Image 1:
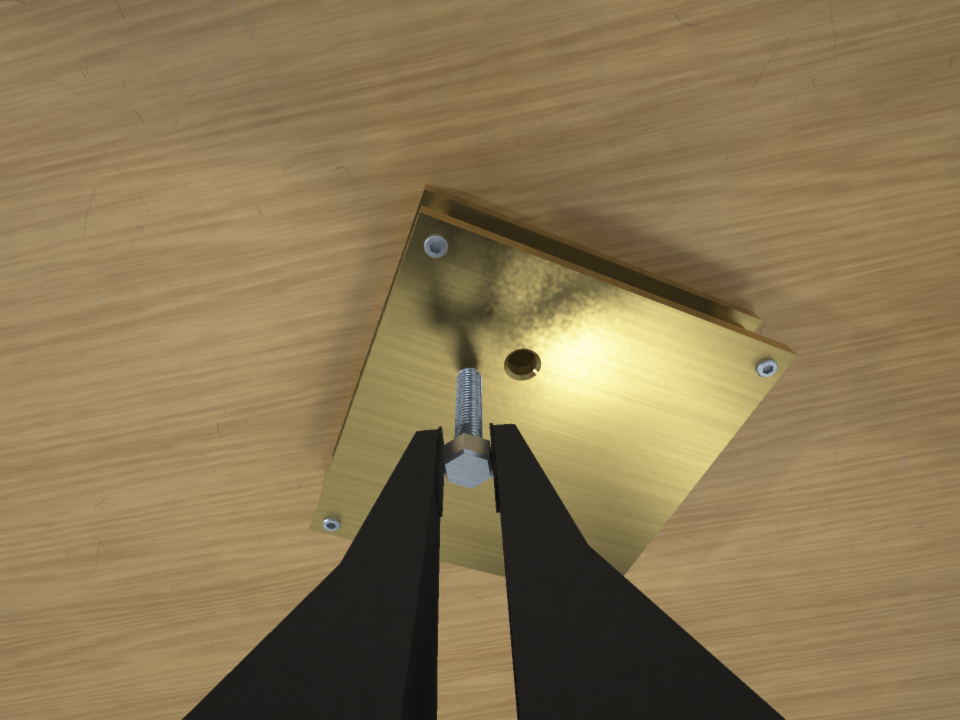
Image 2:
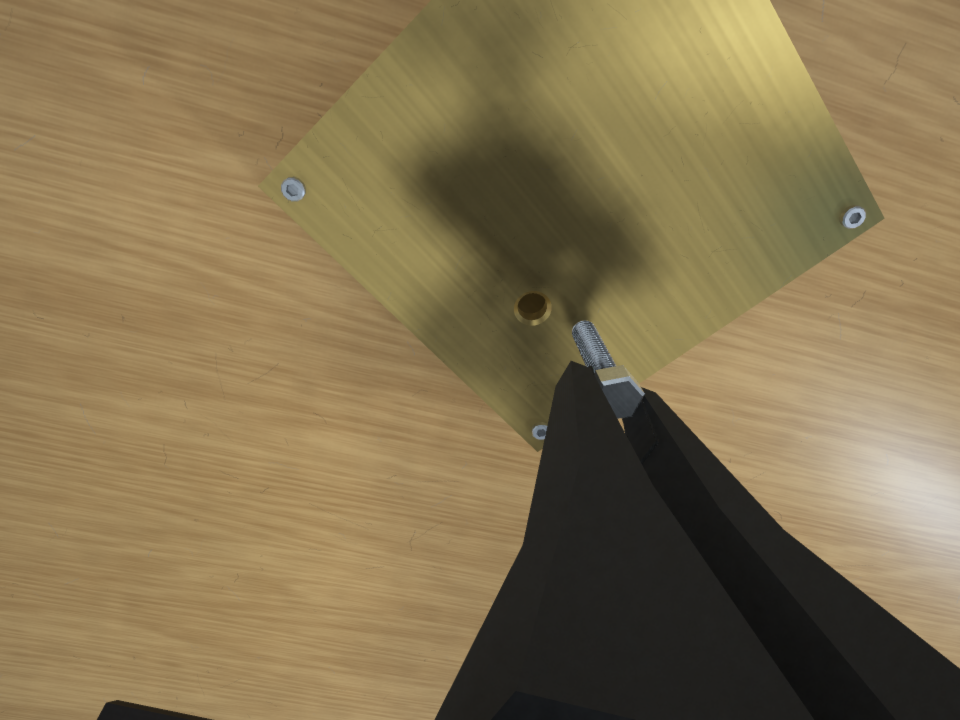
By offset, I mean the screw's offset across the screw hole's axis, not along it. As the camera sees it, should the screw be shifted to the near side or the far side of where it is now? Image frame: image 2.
the near side
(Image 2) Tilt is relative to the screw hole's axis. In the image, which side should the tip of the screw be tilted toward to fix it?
Right
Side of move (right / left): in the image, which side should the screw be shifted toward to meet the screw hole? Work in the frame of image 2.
Left
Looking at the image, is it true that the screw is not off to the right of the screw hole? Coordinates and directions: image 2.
No
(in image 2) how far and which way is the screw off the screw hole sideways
10.1 mm right
